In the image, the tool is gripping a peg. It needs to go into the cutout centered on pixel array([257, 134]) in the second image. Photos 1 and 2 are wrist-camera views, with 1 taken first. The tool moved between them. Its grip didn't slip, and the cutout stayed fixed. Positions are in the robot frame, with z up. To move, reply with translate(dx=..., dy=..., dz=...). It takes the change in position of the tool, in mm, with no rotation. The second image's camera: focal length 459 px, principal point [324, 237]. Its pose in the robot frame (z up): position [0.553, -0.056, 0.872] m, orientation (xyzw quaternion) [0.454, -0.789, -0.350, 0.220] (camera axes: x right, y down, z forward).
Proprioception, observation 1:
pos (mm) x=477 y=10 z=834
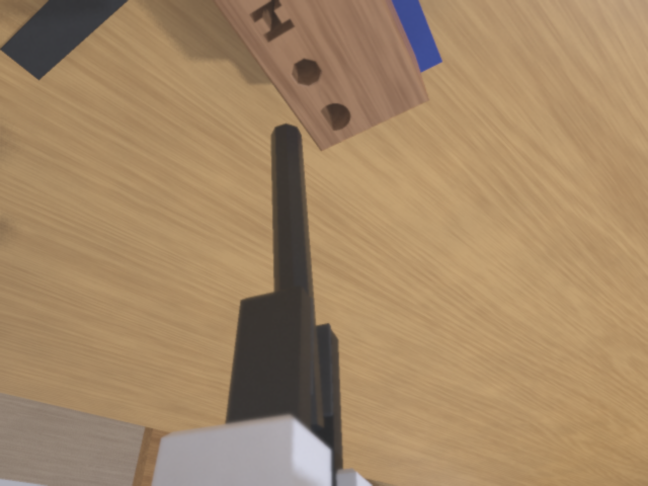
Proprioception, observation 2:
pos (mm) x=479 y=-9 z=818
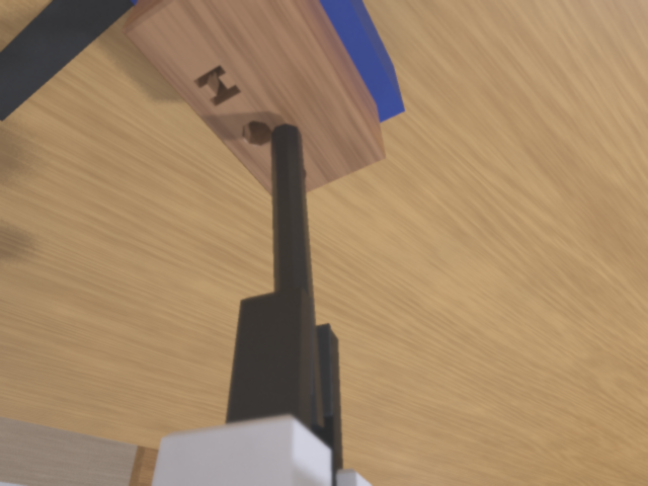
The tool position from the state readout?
x=479 y=-9 z=818
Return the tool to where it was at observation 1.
translate(dx=-2, dy=19, dz=16)
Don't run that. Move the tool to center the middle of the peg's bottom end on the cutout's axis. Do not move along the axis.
translate(dx=2, dy=9, dz=0)
